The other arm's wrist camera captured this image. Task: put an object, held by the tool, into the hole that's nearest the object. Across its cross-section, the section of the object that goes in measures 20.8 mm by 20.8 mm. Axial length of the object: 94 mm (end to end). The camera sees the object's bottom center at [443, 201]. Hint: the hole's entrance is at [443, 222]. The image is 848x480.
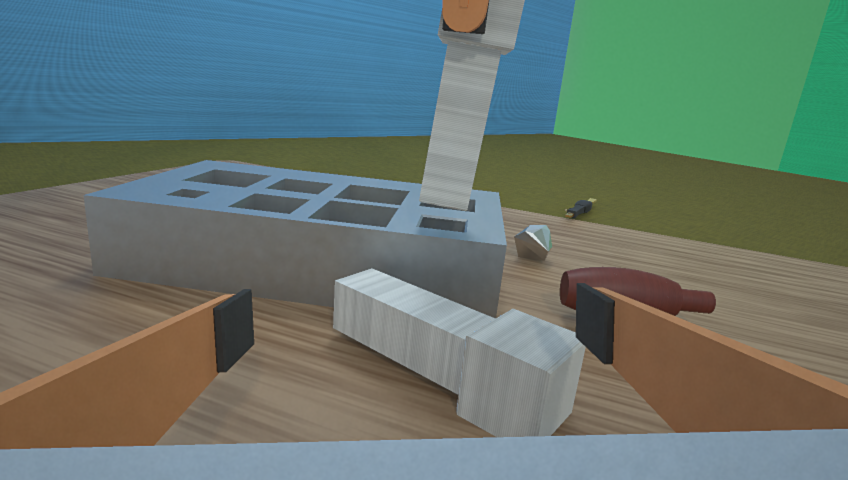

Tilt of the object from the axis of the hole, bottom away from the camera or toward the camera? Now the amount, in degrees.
0°
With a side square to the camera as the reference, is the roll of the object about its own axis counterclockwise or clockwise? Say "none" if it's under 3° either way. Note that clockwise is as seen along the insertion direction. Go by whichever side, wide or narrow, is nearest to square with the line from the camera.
none
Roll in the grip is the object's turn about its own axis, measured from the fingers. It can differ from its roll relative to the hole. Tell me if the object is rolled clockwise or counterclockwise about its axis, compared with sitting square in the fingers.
counterclockwise
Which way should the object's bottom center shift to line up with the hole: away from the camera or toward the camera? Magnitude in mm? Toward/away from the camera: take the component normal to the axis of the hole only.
away, 11.1 mm
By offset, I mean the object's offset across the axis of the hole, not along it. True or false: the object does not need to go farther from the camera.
False
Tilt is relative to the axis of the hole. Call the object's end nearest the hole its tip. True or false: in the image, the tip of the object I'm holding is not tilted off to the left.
False
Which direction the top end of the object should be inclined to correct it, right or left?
It should be inclined to the left.
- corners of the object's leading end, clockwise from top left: [423, 192], [465, 200], [465, 210], [420, 202]
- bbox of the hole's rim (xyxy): [418, 214, 465, 231]
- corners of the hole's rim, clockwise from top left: [423, 214], [465, 219], [464, 231], [418, 226]
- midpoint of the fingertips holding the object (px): [473, 37]
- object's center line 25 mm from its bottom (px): [454, 145]
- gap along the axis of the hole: 13.1 mm
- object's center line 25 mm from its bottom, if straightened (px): [449, 144]
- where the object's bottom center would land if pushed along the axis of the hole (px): [440, 229]
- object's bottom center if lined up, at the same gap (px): [445, 195]
